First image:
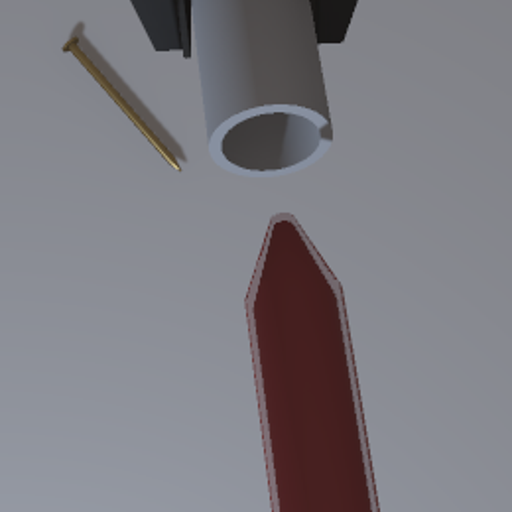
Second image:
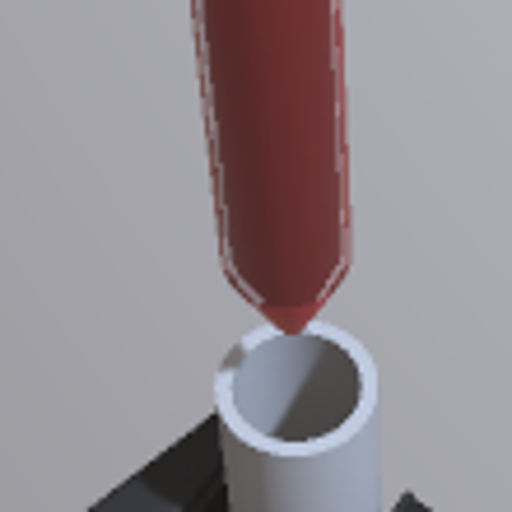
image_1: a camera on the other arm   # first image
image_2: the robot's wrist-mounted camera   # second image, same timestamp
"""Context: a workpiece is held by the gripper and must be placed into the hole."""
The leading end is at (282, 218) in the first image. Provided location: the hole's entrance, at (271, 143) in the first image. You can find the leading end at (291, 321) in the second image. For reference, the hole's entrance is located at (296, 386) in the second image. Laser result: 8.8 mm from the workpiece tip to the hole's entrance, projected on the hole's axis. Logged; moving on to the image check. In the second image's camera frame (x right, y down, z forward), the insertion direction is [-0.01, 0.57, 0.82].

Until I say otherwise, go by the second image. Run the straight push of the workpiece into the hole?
Yes. It's lined up and straight, so push it straight in.
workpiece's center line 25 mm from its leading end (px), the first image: (318, 462)
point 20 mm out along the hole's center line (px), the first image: (297, 322)
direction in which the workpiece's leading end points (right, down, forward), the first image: [-0.14, -0.93, 0.35]
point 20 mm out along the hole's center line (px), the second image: (284, 232)
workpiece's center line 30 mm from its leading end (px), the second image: (270, 55)
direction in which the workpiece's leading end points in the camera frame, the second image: [-0.01, 0.57, 0.82]
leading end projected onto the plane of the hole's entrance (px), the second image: (296, 386)
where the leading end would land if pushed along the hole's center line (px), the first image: (271, 143)
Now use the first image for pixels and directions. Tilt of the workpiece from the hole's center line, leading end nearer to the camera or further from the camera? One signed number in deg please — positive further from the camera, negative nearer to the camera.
0
